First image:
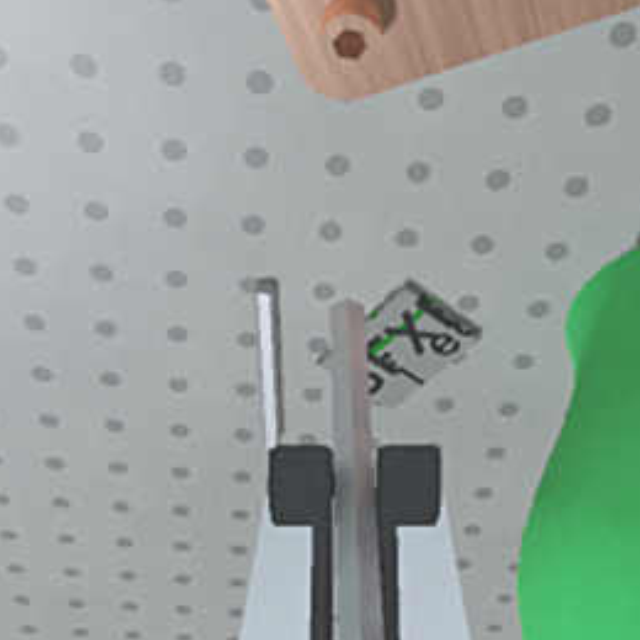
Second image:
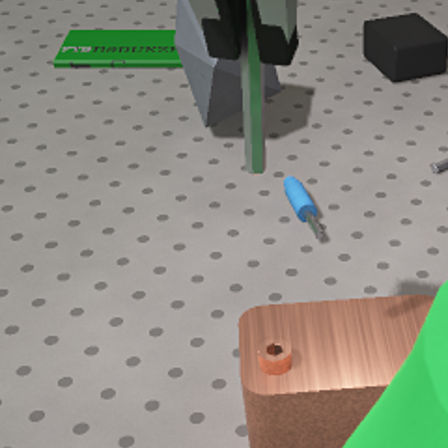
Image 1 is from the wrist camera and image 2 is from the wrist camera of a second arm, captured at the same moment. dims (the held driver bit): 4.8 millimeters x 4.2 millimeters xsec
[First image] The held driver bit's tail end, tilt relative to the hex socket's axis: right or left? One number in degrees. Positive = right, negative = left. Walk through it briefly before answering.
Leading end at [347, 312]
30 mm back along its center line: [354, 488]
If it were straight, that would be at [345, 501]
The difference has a component of 8.4 px right
At about 9.43 px/mm, that's 8.4 / 9.43 = 0.9 mm
Its tail end leans asin(0.9 / 30) = 2° that way, so its leading end points left
=> 2
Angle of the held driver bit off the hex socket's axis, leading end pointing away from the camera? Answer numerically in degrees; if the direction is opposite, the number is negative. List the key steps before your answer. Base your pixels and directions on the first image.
If it were straight, the held driver bit would be seen about 41° from end-on
It's seen about 37° from end-on
Its tail end leans 41 - 37 = 4° toward the camera, so its leading end points away from the camera
=> 4
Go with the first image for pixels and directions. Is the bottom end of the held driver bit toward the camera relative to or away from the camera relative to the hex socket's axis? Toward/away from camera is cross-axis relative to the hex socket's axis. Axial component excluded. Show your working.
The first image: leading end at [347, 312], hex socket at [349, 45]
The second image: leading end at [255, 170], hex socket at [274, 349]
Let g be the gap along the axis, d the offset away from the first image's camera, and s the offset to the right in the first image
s ≈ -0.2 mm
In the first image it looks 30.1 mm out along the axis: 0.49 g + 0.87 d = 30.1
In the second image it looks 41.9 mm out along the axis: 0.73 g - 0.64 d - 0.24 s = 41.9
Solving: g = 58.7 mm, d = 1.5 mm
=> away
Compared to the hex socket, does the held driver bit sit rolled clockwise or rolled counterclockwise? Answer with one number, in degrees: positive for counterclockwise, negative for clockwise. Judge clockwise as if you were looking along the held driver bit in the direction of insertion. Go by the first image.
-20
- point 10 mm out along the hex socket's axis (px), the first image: [349, 81]
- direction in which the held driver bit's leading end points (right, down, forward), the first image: [-0.03, -0.75, 0.66]
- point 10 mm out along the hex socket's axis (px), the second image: [272, 323]
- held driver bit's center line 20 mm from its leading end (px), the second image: [253, 84]
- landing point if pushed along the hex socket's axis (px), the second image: [272, 353]
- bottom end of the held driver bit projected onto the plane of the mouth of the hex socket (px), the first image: [348, 56]
